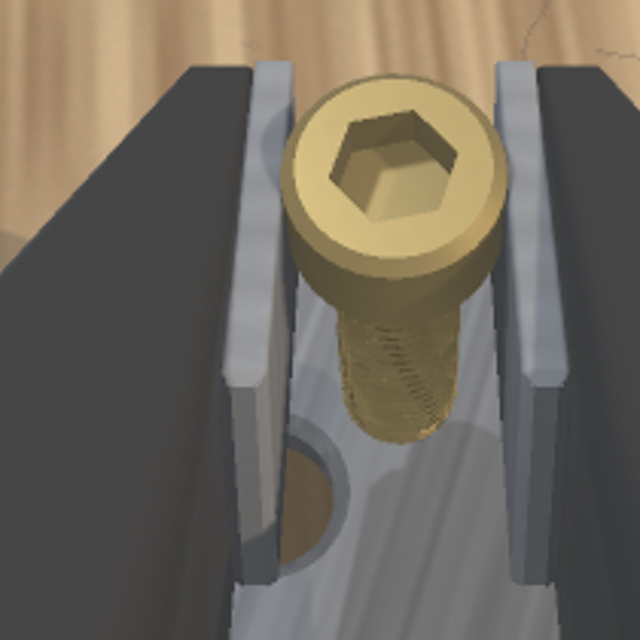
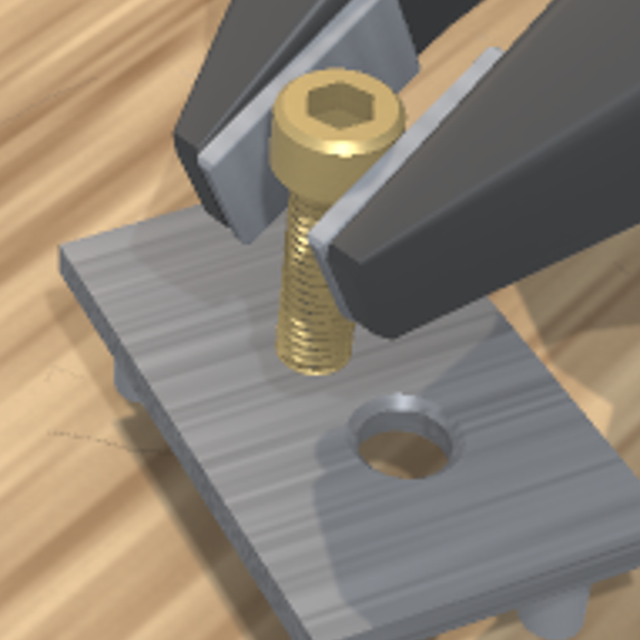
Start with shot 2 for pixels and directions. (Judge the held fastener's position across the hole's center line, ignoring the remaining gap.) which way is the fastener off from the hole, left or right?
left

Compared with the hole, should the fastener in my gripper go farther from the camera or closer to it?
It should go closer to the camera.
